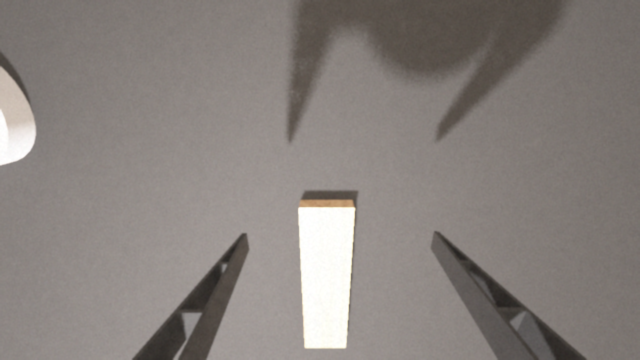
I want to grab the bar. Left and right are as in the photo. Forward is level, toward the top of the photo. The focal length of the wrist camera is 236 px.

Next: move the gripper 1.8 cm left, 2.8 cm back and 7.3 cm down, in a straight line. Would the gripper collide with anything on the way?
Yes
